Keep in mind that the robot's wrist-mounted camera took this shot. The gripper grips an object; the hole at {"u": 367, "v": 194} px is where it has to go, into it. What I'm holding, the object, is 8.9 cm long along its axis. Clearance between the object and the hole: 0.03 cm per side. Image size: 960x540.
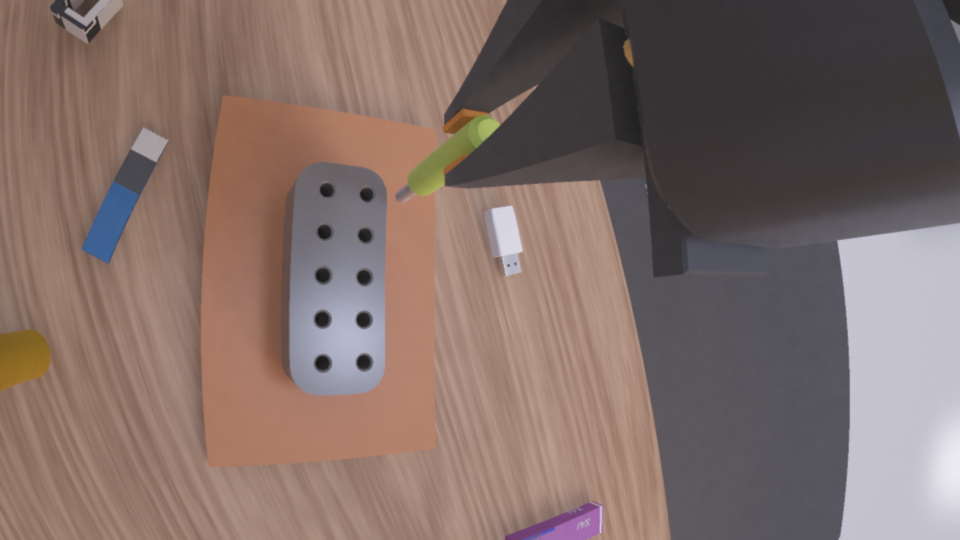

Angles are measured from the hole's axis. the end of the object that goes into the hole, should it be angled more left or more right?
left
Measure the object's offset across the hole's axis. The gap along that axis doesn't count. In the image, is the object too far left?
No
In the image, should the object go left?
Yes
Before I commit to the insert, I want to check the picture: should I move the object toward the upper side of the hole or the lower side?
Move it toward the upper side in the picture.
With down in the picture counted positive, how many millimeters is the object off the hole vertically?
2 mm
